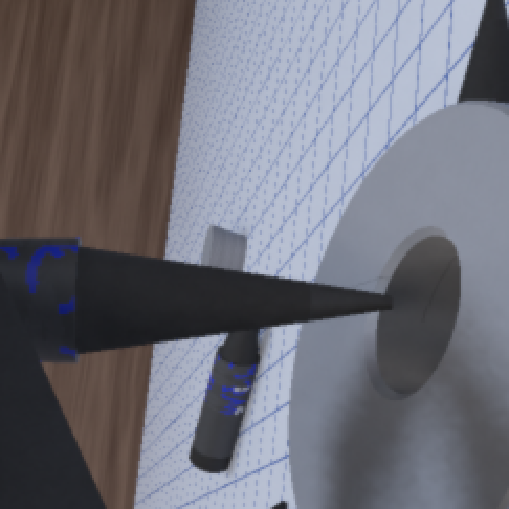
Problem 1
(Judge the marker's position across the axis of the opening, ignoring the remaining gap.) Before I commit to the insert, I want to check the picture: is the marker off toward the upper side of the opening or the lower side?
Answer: It's off toward the upper side in the picture.
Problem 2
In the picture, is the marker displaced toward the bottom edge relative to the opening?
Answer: No
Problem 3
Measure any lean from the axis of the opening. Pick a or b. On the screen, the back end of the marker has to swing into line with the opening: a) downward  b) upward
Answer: b
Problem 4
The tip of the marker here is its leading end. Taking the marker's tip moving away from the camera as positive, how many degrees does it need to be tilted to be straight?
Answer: 13°
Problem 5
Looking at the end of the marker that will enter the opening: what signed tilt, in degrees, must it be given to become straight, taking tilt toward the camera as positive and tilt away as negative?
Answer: -13°
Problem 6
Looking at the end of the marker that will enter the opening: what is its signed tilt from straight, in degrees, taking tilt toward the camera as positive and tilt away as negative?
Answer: 13°
